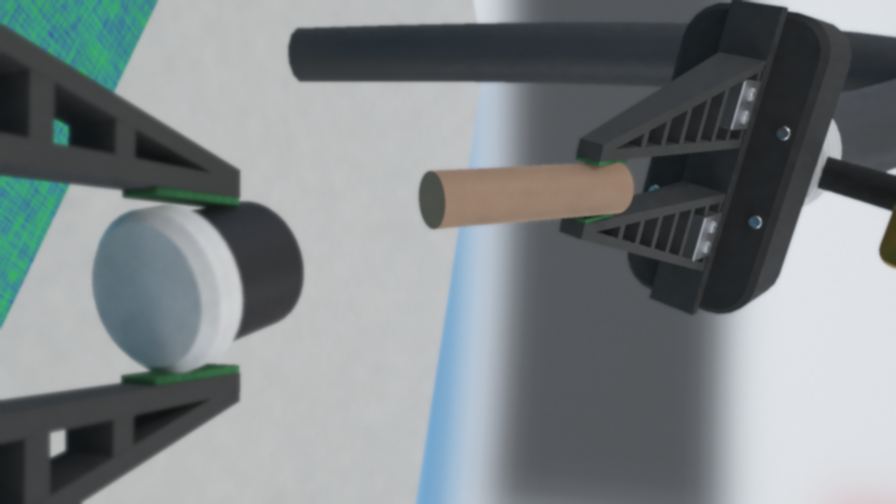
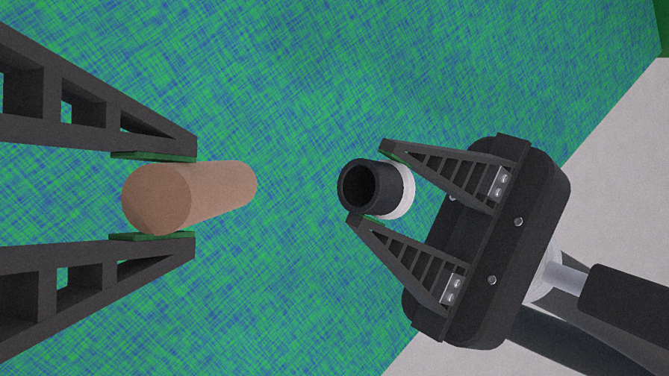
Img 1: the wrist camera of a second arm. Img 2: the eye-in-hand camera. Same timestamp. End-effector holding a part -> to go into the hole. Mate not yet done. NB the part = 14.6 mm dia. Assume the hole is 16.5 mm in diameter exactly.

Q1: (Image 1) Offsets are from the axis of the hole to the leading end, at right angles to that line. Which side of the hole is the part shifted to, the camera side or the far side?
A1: The camera side, 4.0 mm.
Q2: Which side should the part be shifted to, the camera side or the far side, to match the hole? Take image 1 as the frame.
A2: The far side, 4.0 mm.
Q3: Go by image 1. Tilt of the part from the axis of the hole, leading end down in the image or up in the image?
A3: up
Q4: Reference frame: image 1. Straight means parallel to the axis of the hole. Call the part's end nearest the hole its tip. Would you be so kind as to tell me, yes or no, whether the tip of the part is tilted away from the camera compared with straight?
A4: Yes
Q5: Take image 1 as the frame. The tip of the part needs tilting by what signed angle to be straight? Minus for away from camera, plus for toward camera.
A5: +35°
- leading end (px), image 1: (431, 200)
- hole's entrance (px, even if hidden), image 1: (252, 264)
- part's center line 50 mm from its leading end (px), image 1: (590, 189)
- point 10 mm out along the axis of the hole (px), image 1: (288, 253)
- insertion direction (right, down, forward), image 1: [-0.42, 0.18, -0.89]
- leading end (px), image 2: (233, 184)
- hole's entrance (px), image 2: (357, 185)
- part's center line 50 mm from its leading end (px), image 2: (172, 196)
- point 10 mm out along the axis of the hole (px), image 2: (341, 183)
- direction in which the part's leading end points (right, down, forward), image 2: [0.08, -0.06, 0.99]
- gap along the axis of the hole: 64.1 mm
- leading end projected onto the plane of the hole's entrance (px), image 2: (361, 196)
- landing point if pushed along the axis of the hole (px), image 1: (266, 244)
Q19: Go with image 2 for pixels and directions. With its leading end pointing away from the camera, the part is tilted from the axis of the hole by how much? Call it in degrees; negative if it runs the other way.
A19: 36
